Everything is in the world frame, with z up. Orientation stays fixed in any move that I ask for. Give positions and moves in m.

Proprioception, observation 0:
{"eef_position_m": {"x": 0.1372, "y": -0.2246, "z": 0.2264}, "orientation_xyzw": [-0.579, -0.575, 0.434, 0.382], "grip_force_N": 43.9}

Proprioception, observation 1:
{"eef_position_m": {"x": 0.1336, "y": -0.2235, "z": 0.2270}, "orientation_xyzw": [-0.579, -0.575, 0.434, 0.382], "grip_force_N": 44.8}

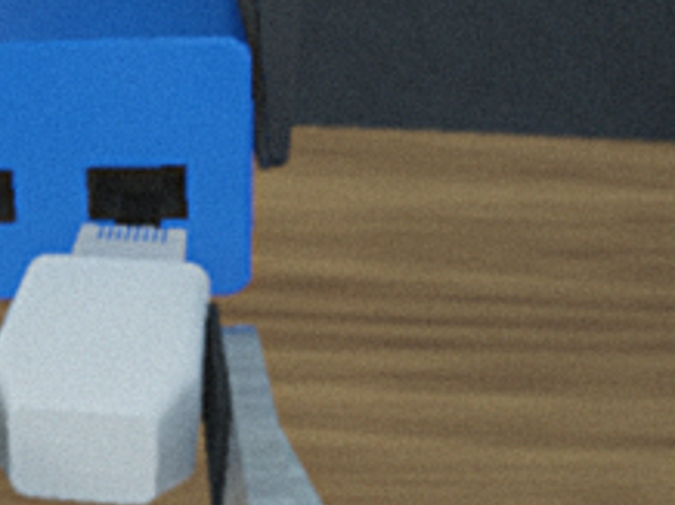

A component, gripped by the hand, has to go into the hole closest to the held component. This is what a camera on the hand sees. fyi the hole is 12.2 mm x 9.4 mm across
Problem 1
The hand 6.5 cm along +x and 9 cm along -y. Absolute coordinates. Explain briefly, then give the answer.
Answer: Now at {"x": 0.1336, "y": -0.2235, "z": 0.2270}
Move by {"x": 0.0650, "y": -0.0900, "z": 0.0000}
x: 0.1336 + 0.0650 = 0.1986
y: -0.2235 - 0.0900 = -0.3135
z: 0.2270 + 0.0000 = 0.2270
Final answer: {"x": 0.1986, "y": -0.3135, "z": 0.2270}
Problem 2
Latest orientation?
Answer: [-0.579, -0.575, 0.434, 0.382]
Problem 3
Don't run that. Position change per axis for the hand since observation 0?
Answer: {"x": -0.0036, "y": 0.0011, "z": 0.0006}
